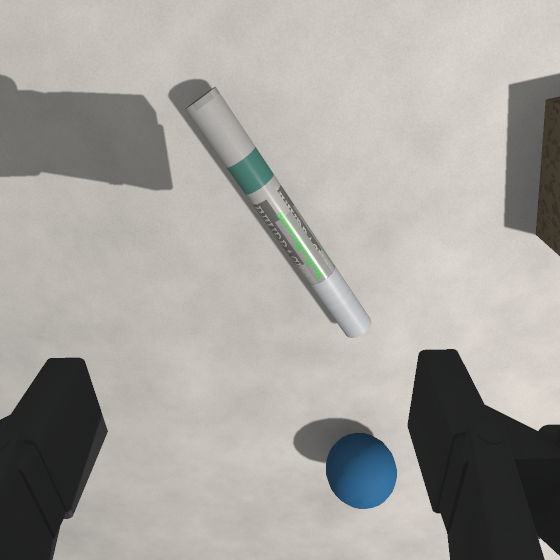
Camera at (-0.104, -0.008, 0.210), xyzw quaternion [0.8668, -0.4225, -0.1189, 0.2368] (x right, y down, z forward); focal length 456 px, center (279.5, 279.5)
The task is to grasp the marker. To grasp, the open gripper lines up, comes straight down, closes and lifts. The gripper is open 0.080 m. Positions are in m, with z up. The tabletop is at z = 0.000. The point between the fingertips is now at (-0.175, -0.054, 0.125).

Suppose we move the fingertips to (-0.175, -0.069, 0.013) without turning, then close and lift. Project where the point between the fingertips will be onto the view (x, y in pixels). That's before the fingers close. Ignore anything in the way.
(291, 236)

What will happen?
It slips out of the fingers as they lift.

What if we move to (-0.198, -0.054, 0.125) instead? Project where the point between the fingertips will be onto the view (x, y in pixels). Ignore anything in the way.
(203, 442)

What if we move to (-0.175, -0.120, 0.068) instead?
(392, 366)

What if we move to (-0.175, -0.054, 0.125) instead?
(252, 392)

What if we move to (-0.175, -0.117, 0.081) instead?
(393, 385)

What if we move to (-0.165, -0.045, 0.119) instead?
(249, 336)

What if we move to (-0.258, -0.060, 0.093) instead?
(143, 464)

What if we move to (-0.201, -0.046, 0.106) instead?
(186, 387)

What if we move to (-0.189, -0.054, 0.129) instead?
(219, 436)
